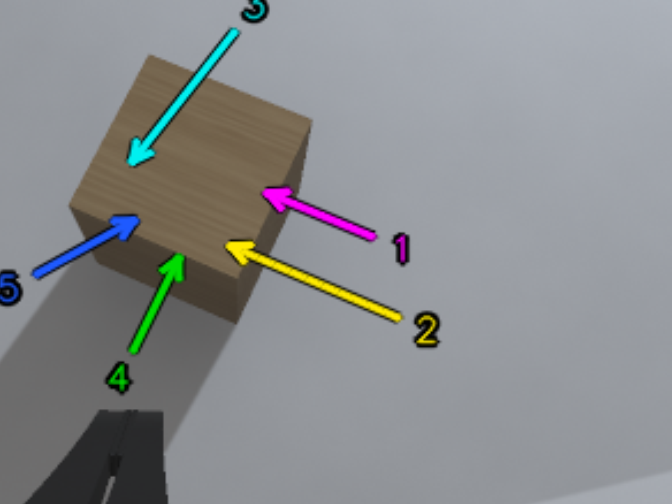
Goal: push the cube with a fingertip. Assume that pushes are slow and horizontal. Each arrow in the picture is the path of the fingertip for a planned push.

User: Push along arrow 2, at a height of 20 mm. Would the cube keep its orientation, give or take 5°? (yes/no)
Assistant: no
